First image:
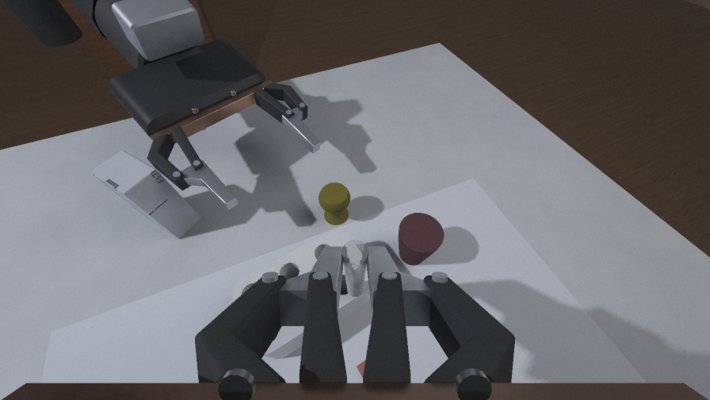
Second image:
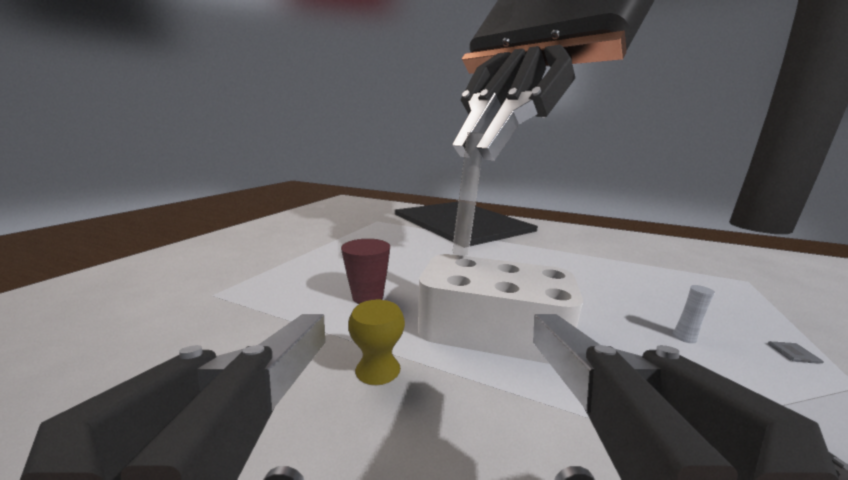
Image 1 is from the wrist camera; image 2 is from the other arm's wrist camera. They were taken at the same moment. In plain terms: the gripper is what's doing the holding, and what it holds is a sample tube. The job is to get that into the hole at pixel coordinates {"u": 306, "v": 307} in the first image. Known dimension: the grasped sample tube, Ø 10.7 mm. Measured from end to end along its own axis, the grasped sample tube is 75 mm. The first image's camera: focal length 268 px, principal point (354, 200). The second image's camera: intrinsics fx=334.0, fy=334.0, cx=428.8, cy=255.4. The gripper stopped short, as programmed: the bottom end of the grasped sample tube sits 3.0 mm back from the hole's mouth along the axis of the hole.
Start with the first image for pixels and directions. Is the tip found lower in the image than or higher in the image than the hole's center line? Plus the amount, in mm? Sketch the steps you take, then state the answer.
Tip at (355, 288), hole at (306, 307)
Gap along the axis ≈ 3.0 mm
Pushed straight in, it lands at (355, 290)
Its miss has a component of 17.1 px toward the top of the picture
Scale that way ≈ 1.6 px/mm
Offset = 17.1 / 1.6 = 10.7 mm
Final answer: higher, 10.7 mm
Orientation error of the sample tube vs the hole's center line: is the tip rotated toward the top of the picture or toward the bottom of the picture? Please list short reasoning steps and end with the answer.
Tip at (355, 288)
50 mm back along its center line: (355, 268)
If it were straight, that would be at (355, 259)
The difference has a component of 8.6 px toward the bottom of the picture
At about 1.96 px/mm, that's 8.6 / 1.96 = 4.4 mm
Its back end leans asin(4.4 / 50) = 5° that way, so its tip points toward the top of the picture
Final answer: up
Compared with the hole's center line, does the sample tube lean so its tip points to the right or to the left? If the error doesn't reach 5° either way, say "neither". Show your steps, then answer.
Tip at (355, 288)
50 mm back along its center line: (355, 268)
If it were straight, that would be at (355, 259)
The difference has a component of 0.2 px to the left
At about 2.03 px/mm, that's 0.2 / 2.03 = 0.1 mm
Its back end leans asin(0.1 / 50) = 0° that way
Final answer: neither
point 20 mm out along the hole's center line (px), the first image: (301, 299)
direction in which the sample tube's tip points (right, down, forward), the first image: [0.00, 0.49, 0.87]
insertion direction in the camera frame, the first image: [0.00, 0.56, 0.83]
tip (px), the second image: (460, 253)
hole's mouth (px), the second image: (508, 268)
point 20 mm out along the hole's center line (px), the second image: (512, 237)
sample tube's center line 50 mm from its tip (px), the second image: (470, 176)
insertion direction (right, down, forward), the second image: [-0.03, 0.93, 0.37]
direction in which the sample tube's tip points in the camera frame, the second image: [-0.10, 0.94, 0.31]
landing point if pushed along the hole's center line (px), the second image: (459, 257)
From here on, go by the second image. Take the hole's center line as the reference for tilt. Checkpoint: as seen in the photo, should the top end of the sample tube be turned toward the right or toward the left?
left
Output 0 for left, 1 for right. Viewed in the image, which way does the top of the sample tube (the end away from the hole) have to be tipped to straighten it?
0
